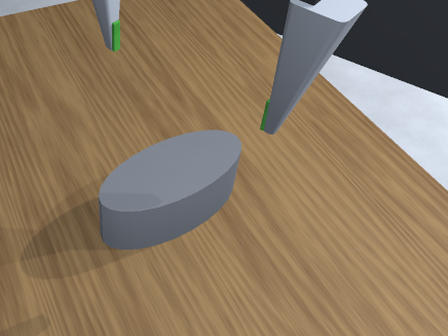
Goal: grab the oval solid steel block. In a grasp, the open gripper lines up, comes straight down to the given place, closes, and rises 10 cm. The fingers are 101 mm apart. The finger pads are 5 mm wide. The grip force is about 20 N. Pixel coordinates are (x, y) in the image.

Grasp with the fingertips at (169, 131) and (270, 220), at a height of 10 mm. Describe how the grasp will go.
It slips out of the fingers as they lift.
